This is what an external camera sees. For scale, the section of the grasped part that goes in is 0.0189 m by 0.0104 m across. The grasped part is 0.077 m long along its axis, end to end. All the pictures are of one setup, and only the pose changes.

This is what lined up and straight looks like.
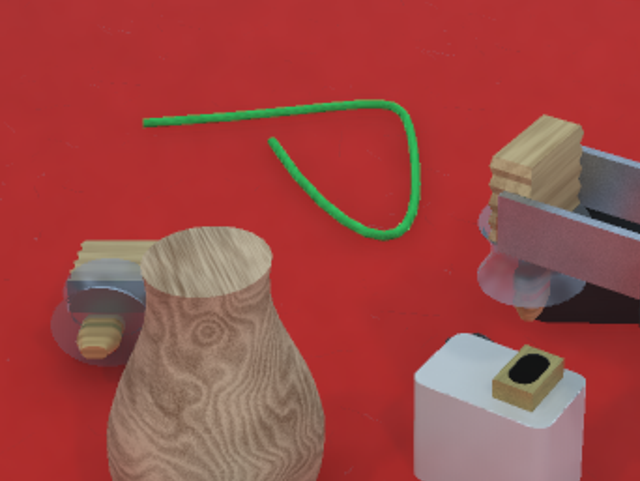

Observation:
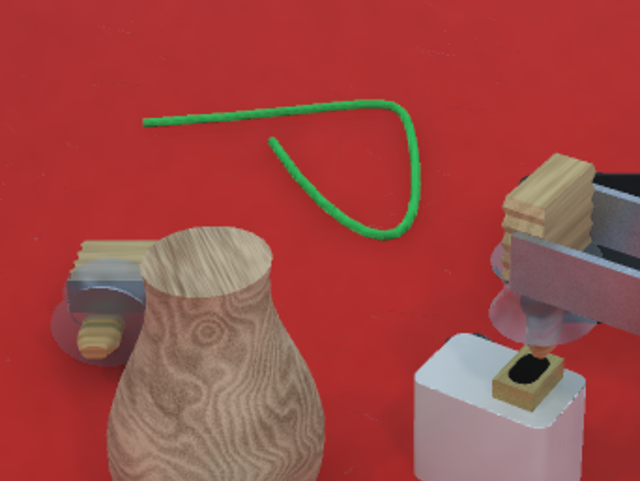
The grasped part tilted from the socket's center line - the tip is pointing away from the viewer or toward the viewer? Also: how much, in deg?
0.0°
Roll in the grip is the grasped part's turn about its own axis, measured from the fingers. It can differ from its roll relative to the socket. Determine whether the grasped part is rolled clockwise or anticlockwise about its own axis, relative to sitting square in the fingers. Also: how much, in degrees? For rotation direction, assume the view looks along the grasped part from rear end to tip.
0.0°
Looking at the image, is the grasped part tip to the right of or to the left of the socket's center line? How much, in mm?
5.3 mm right
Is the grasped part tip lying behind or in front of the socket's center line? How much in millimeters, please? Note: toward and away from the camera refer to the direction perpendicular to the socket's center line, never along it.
3.4 mm in front
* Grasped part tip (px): (542,350)
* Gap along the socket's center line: 11.8 mm

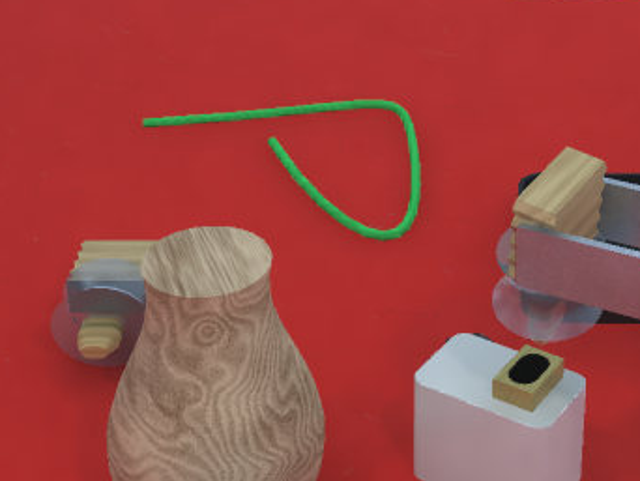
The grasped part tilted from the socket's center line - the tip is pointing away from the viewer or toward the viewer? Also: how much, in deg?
7.5° away
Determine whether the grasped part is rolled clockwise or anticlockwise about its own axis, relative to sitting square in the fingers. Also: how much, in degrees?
0.8° anticlockwise
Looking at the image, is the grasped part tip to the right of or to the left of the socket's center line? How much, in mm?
5.3 mm right
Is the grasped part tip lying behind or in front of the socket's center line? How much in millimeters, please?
3.6 mm in front
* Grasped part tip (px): (543,335)
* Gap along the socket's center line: 18.8 mm

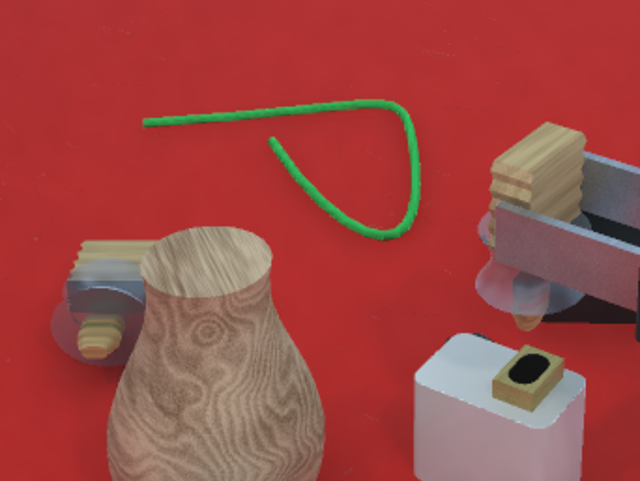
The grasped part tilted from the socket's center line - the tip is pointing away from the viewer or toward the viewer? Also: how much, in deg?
1.8° toward
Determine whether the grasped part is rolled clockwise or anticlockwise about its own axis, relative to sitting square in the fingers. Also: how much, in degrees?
0.1° anticlockwise
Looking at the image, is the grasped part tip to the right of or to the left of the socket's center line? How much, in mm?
0.5 mm left
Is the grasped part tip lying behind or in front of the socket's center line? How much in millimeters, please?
6.1 mm in front
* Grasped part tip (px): (529,323)
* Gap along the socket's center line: 26.1 mm

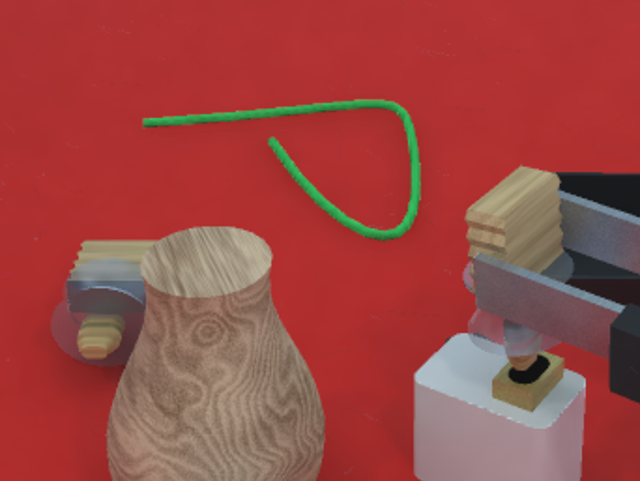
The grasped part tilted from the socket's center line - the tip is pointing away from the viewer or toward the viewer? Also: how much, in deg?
2.5° toward
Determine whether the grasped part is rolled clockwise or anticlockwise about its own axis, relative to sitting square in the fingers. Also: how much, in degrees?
0.7° anticlockwise
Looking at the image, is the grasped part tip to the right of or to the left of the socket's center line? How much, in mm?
1.7 mm left
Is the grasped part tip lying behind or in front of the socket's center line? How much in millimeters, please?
0.8 mm behind
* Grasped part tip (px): (524,362)
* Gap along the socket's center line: 2.2 mm
